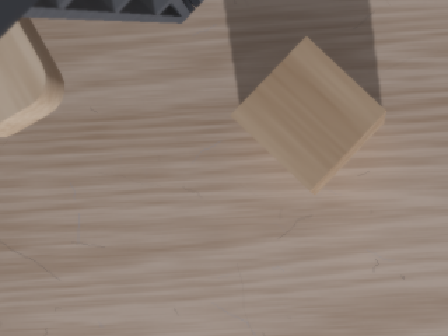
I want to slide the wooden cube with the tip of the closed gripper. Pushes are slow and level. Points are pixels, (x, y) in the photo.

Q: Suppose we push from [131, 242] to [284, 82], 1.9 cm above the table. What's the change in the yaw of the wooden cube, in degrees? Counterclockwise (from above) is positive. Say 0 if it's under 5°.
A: -45
